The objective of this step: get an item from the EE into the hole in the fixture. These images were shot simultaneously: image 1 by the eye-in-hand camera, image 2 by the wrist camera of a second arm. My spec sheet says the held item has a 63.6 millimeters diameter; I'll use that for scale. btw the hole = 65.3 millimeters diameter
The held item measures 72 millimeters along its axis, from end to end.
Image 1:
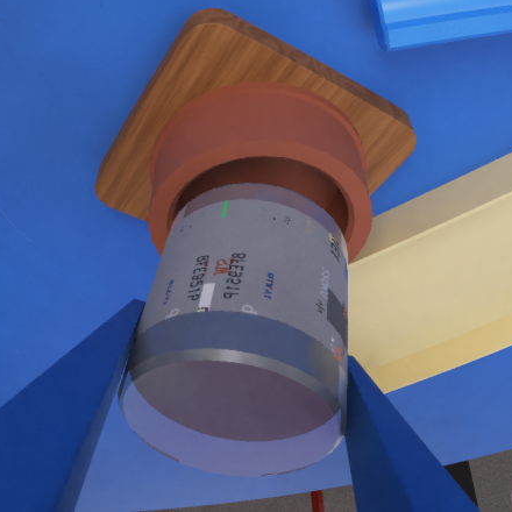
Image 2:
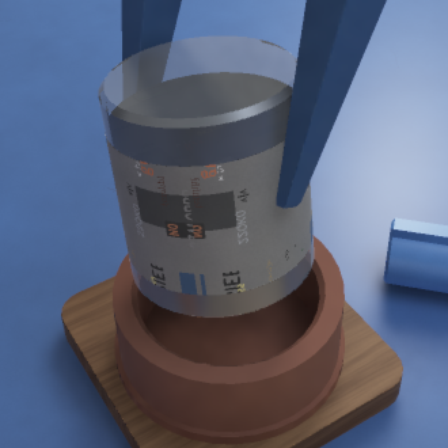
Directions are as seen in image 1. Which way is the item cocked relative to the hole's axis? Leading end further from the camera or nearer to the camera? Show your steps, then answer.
If it were straight, the item would be seen about 49° from end-on
It's seen about 42° from end-on
Its tail end leans 49 - 42 = 7° nearer to the camera, so its leading end points further from the camera
=> further

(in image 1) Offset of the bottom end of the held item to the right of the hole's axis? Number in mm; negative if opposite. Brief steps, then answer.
Leading end at [257, 252], hole at [261, 228]
Gap along the axis ≈ 12.2 mm
Pushed straight in, it lands at [256, 228]
Its miss has a component of 4.8 px to the left
Scale that way ≈ 2.72 px/mm
Offset = 4.8 / 2.72 = 1.8 mm
=> -1.8

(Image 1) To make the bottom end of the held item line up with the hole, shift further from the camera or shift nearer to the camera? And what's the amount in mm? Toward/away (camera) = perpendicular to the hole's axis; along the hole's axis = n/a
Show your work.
Image 1: leading end at [257, 252], hole at [261, 228]
Image 2: leading end at [223, 261], hole at [228, 286]
Let g be the gap along the axis, d the offset away from image 1's camera, and s the offset to the right in image 1
s ≈ -1.8 mm
In image 1 it looks 8.5 mm out along the axis: 0.73 g + 0.69 d = 8.5
In image 2 it looks 8.9 mm out along the axis: 0.67 g - 0.68 d - 0.31 s = 8.9
Solving: g = 12.0 mm, d = -0.4 mm
=> 0.4 mm further

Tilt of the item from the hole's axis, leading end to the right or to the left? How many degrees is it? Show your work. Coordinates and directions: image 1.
Leading end at [257, 252]
50 mm back along its center line: [239, 364]
If it were straight, that would be at [263, 376]
The difference has a component of 23.3 px to the left
At about 3.34 px/mm, that's 23.3 / 3.34 = 7.0 mm
Its tail end leans asin(7.0 / 50) = 8° that way, so its leading end points to the right
=> 8° right
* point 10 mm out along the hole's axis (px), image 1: [262, 248]
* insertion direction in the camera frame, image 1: [-0.05, -0.69, 0.72]
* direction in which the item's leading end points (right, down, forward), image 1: [0.10, -0.60, 0.80]
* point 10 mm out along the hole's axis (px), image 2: [227, 267]
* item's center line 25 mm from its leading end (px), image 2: [215, 201]
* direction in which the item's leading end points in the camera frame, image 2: [0.10, 0.86, 0.50]
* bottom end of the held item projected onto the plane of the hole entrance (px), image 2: [223, 284]
